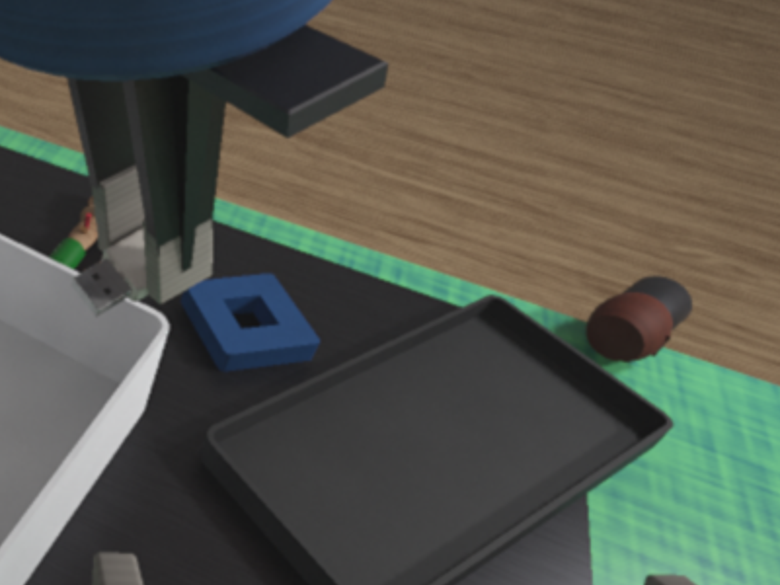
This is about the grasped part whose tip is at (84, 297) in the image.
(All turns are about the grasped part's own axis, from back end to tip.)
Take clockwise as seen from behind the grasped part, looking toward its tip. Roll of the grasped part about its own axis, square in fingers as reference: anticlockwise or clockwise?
Anticlockwise

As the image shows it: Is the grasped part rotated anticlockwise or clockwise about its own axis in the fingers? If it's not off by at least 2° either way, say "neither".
Clockwise

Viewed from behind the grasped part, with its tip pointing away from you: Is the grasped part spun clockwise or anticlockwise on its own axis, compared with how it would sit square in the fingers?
Anticlockwise
